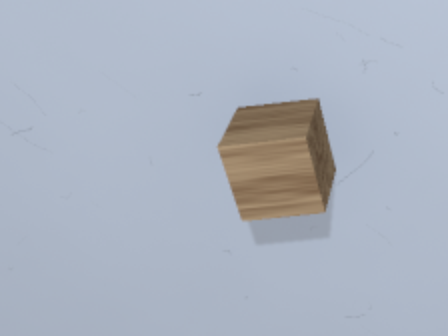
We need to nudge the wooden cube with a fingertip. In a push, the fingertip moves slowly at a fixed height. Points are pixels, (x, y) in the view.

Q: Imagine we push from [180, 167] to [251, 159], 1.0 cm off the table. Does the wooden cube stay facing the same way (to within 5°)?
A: Yes
